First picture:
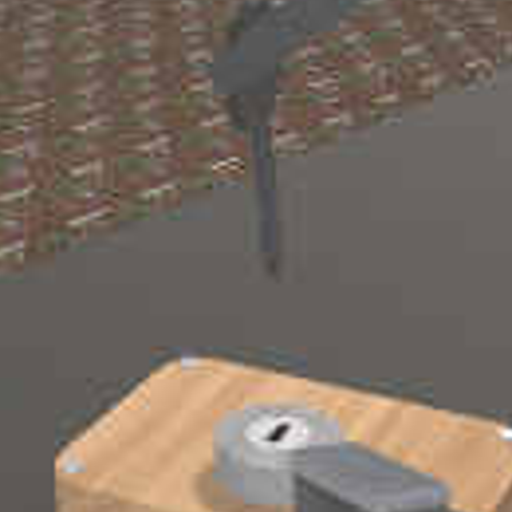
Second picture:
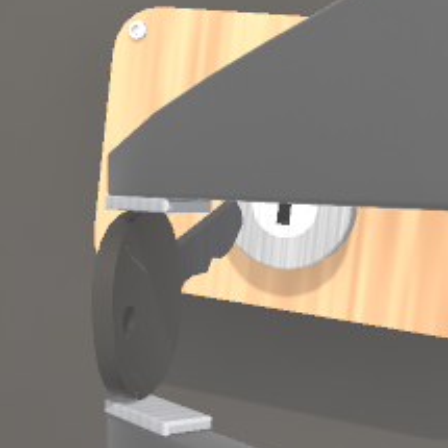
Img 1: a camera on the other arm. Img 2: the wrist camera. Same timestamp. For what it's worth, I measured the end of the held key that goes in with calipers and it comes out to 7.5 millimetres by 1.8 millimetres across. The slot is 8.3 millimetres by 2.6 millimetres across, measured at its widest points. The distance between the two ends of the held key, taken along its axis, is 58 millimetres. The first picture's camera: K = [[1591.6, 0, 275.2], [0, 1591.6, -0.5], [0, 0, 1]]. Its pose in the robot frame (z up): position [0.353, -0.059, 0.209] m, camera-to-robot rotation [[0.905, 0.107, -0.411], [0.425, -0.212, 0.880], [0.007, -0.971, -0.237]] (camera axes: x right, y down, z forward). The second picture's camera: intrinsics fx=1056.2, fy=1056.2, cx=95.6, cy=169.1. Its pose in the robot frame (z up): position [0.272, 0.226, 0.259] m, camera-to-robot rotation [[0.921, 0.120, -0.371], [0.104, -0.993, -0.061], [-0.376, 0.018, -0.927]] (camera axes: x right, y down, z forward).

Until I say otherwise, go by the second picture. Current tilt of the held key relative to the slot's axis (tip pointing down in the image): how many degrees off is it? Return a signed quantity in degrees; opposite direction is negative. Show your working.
Tip at (237, 217)
50 mm back along its center line: (128, 311)
If it were straight, that would be at (139, 241)
The difference has a component of 71.8 px down in the image
At about 7.68 px/mm, that's 71.8 / 7.68 = 9.3 mm
Its rear end leans asin(9.3 / 50) = 11° that way, so its tip points up in the image
Final answer: -11
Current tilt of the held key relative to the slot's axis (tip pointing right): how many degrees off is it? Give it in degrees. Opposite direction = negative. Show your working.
Tip at (237, 217)
50 mm back along its center line: (128, 311)
If it were straight, that would be at (139, 241)
The difference has a component of 13.7 px left
At about 7.24 px/mm, that's 13.7 / 7.24 = 1.9 mm
Its rear end leans asin(1.9 / 50) = 2° that way, so its tip points right
Final answer: +2
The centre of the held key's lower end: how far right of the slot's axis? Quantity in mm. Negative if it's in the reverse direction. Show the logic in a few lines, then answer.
Tip at (237, 217), slot at (285, 204)
Gap along the axis ≈ 35.4 mm
Pushed straight in, it lands at (280, 207)
Its miss has a component of 4.2 px left
Scale that way ≈ 4.87 px/mm
Offset = 4.2 / 4.87 = 0.9 mm
Final answer: -0.9
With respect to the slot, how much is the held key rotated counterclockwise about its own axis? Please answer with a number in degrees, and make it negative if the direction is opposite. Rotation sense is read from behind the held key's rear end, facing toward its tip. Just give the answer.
+7
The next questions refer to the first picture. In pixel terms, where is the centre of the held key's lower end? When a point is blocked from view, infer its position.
(274, 273)
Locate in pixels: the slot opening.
(278, 433)
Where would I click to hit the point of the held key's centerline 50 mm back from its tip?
(251, 47)
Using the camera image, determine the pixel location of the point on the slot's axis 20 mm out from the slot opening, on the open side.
(279, 343)
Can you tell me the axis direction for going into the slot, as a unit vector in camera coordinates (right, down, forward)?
[-0.01, 0.97, 0.24]
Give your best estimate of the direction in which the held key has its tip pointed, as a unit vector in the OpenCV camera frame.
[0.09, 0.91, 0.39]
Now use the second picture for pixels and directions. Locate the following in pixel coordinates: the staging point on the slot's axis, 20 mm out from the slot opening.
(262, 209)
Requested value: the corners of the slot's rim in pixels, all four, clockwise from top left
(280, 183), (293, 185), (289, 225), (276, 223)
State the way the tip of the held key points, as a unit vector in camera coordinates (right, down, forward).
[0.40, -0.20, 0.89]
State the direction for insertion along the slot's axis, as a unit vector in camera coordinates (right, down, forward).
[0.38, -0.02, 0.93]
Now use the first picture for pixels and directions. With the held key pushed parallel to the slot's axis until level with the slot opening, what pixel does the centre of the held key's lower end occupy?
(273, 433)
